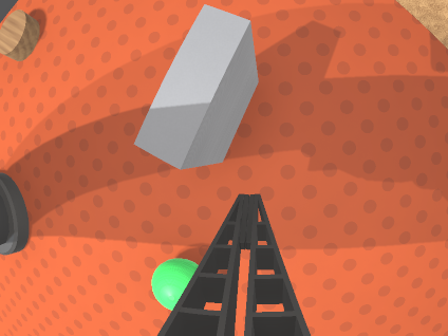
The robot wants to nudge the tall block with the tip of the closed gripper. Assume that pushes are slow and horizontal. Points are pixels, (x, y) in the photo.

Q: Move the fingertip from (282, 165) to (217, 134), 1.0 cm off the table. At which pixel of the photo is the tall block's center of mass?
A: (214, 103)

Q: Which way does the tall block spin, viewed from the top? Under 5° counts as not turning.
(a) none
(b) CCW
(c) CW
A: c
